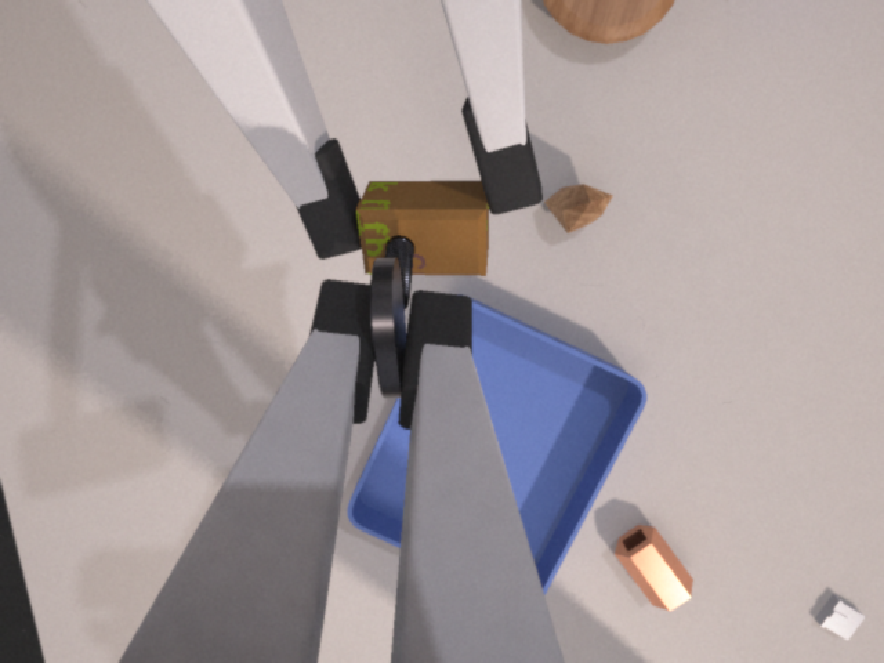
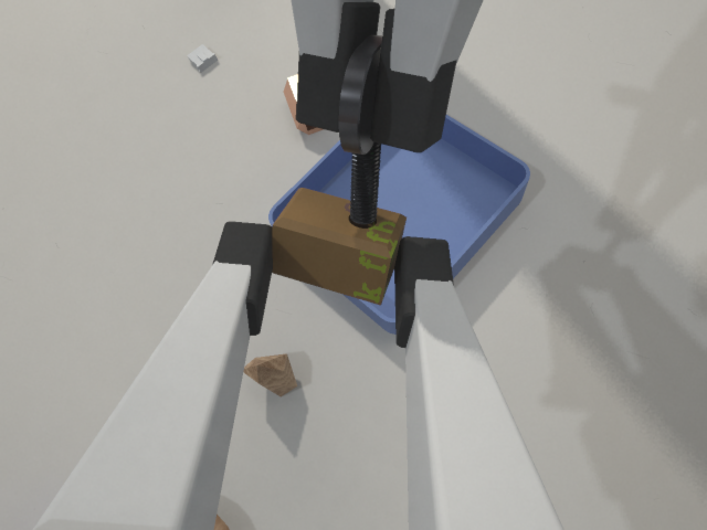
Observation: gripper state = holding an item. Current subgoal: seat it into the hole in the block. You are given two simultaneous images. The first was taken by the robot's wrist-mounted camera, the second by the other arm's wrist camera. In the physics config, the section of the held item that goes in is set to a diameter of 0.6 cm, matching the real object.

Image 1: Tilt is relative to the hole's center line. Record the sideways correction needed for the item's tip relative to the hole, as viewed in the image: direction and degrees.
Right, 5°
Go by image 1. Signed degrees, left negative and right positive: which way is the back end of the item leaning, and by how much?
+5°
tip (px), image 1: (400, 250)
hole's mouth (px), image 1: (400, 248)
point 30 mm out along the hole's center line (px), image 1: (373, 333)
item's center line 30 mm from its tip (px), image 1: (389, 337)
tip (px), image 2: (363, 217)
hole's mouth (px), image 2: (362, 219)
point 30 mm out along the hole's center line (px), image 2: (383, 88)
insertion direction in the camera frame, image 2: [-0.10, 0.74, 0.66]
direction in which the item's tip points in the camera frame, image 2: [-0.02, 0.77, 0.64]
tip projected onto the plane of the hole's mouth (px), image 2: (363, 219)
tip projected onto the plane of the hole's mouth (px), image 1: (400, 249)
